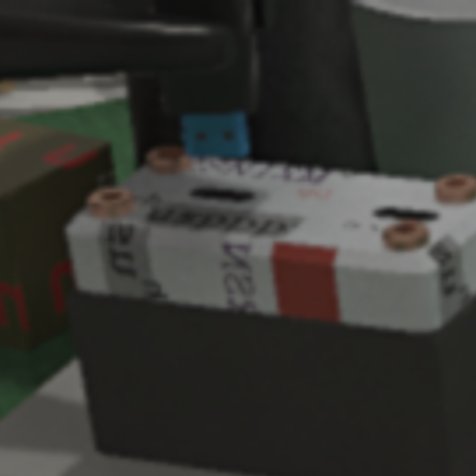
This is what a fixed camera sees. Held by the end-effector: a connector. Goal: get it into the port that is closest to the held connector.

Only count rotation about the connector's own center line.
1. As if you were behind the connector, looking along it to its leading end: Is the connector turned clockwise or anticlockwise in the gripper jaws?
Anticlockwise

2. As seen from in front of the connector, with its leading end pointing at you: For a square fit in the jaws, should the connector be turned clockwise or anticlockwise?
Anticlockwise

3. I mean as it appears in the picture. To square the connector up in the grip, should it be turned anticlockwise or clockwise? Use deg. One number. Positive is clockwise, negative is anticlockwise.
21
